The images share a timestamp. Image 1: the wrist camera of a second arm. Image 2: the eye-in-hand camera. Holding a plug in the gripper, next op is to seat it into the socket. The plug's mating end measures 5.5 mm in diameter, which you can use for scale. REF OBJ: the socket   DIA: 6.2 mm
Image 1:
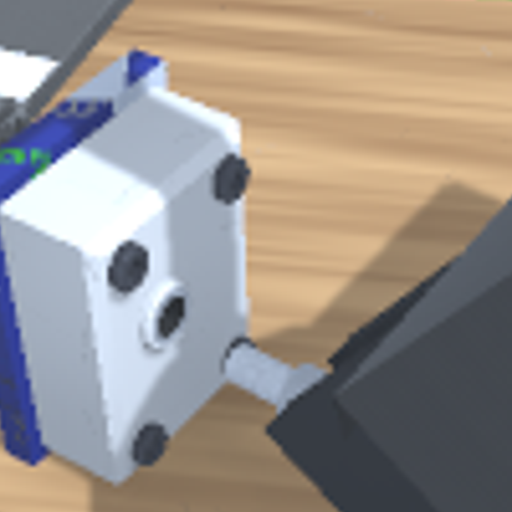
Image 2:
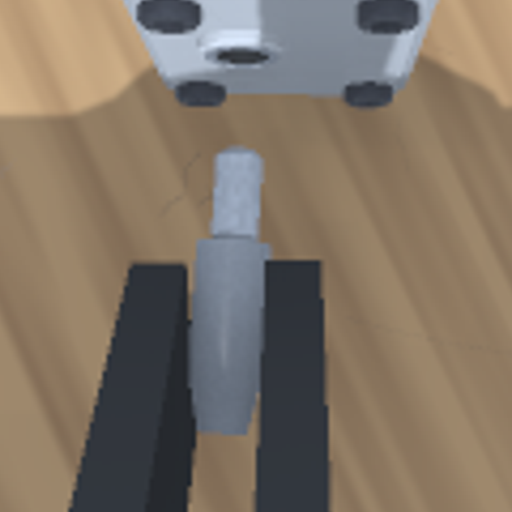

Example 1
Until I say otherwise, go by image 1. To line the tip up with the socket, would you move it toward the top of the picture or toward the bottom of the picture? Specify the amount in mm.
Up, 1.8 mm
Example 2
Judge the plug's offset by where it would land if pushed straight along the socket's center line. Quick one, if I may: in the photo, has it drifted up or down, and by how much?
Down, 1.8 mm
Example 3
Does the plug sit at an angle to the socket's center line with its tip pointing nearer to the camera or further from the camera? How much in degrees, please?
Further, 2°
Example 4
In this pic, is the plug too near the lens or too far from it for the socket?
Too far
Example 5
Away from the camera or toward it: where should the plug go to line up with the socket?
Toward it
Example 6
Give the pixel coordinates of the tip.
x=232, y=360
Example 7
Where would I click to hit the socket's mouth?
x=171, y=316
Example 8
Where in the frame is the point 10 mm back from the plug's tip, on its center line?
x=290, y=389
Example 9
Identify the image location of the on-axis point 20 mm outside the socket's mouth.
x=289, y=372
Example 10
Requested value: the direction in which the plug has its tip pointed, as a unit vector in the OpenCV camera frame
[-0.80, -0.46, 0.39]
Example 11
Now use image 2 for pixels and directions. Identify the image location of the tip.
x=239, y=151
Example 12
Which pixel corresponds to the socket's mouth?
x=241, y=56
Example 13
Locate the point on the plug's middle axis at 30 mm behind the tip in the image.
x=224, y=405
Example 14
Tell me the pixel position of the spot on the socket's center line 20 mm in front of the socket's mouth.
x=239, y=228
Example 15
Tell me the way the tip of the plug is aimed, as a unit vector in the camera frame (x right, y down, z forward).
[0.06, -1.00, 0.07]
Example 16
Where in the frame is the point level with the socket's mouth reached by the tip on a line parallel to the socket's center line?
x=241, y=62
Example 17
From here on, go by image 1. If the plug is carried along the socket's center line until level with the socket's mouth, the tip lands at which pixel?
x=172, y=330
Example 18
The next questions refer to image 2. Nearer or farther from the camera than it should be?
farther
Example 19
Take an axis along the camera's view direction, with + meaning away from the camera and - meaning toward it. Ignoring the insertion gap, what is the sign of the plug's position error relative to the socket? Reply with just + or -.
+
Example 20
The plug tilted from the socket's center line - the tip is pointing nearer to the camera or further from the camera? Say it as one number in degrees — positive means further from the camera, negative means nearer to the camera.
+1
